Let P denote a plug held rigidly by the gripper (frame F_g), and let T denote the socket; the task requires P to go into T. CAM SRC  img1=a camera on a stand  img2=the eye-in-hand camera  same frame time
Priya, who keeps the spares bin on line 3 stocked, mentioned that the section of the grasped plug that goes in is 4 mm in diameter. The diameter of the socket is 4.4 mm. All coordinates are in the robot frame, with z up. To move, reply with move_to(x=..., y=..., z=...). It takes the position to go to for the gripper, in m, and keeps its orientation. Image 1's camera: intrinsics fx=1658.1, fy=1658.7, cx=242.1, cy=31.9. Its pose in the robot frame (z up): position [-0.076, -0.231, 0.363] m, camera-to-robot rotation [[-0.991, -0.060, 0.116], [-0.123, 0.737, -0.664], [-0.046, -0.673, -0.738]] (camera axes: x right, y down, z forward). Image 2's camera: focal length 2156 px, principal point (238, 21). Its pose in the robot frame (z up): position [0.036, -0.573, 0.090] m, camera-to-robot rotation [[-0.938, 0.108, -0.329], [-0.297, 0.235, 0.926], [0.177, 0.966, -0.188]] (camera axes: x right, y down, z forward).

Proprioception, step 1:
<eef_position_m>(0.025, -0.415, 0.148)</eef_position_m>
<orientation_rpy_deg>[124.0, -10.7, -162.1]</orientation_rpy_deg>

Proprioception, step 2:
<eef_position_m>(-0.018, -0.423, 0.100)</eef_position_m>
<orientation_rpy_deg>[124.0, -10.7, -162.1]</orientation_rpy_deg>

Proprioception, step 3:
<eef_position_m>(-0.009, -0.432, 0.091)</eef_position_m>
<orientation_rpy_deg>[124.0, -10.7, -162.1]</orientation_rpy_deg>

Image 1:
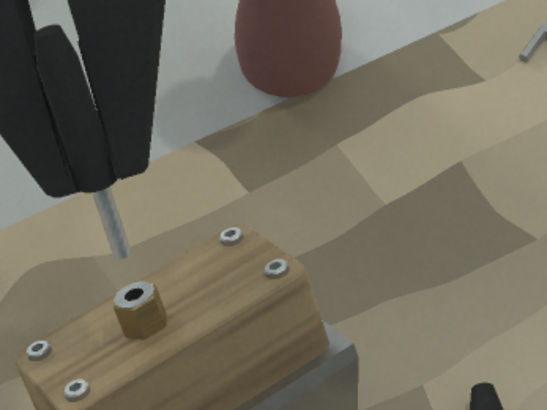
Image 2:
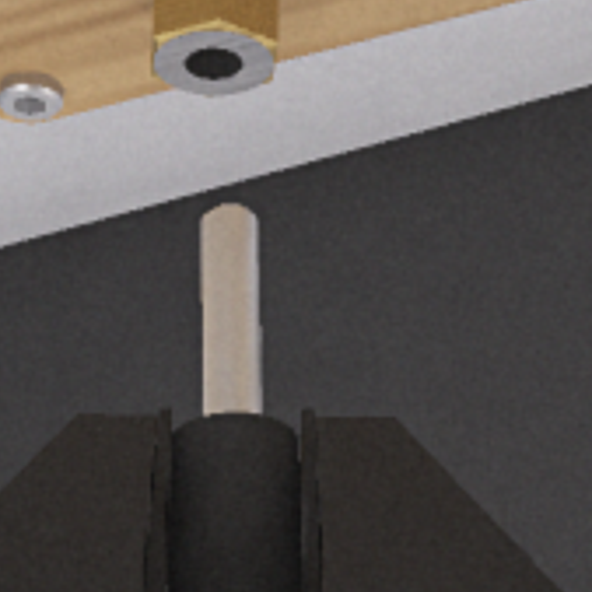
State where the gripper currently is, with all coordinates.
(-0.009, -0.432, 0.091)
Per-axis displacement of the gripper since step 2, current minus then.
(0.009, -0.009, -0.009)
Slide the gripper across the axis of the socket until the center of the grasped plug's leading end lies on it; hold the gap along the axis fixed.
move_to(x=-0.007, y=-0.434, z=0.090)
